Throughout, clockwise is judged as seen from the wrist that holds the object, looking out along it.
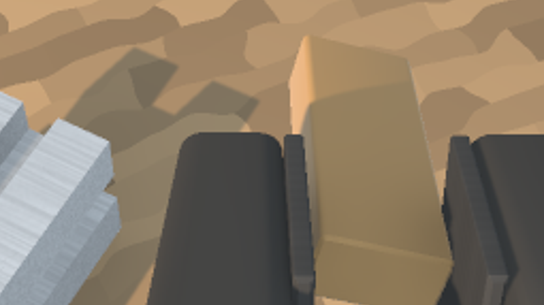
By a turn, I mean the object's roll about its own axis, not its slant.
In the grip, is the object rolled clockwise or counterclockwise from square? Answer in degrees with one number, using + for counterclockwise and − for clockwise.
-14
